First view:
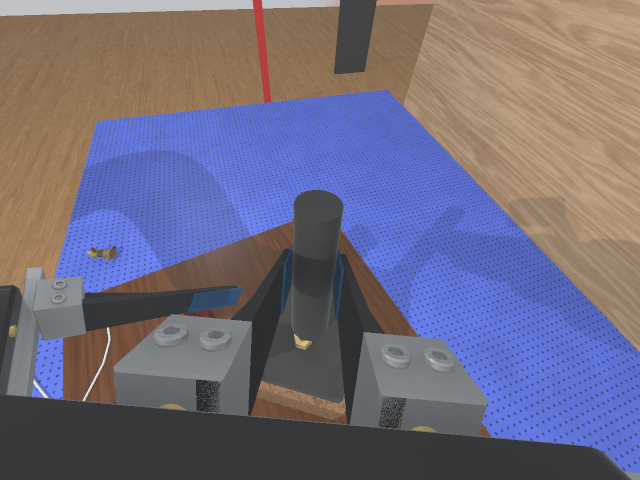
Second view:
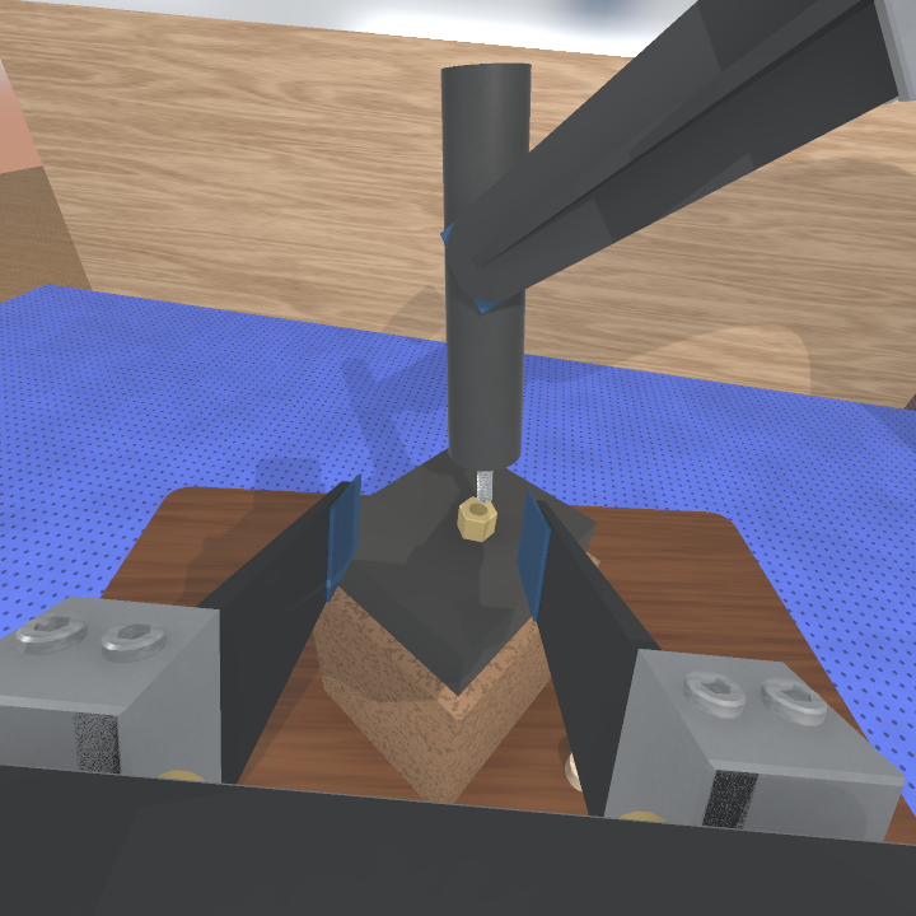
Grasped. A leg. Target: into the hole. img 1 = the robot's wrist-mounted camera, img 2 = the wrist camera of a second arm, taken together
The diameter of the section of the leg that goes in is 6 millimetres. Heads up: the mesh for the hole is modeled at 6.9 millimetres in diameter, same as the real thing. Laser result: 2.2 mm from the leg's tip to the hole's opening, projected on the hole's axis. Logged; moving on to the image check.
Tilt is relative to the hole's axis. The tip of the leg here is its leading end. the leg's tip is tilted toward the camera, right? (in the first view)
yes
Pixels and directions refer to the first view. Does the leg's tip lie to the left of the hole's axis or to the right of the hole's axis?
Right
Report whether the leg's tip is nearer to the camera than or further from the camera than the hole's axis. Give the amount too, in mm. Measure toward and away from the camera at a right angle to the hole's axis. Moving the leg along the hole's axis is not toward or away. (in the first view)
Nearer, 0.4 mm
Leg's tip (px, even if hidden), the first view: (308, 336)
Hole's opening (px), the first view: (303, 336)
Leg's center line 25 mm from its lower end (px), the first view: (309, 320)
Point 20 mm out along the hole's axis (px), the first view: (303, 328)
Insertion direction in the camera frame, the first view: [-0.05, 0.59, 0.81]
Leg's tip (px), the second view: (484, 498)
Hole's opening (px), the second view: (478, 508)
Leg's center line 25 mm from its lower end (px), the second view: (484, 443)
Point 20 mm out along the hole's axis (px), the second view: (484, 468)
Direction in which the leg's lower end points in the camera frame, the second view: [0.04, 0.81, 0.58]
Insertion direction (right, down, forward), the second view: [-0.07, 0.77, 0.64]
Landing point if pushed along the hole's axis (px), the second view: (484, 502)
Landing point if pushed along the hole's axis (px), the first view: (308, 337)
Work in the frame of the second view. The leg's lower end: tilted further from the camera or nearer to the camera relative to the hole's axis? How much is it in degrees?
Nearer, 3 degrees
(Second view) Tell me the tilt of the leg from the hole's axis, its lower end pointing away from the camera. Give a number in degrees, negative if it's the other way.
-3
